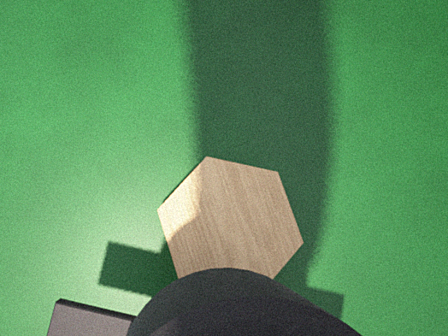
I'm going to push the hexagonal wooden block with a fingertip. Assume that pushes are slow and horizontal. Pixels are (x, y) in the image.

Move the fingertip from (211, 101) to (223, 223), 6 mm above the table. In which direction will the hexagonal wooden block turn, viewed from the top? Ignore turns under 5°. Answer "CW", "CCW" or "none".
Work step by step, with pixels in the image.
In the image, it goes mostly down.
The center of mass is at (225, 225).
The push's line passes through the center of mass.
Pushing down, through the center of mass, slides it with almost no turn.
Answer: none
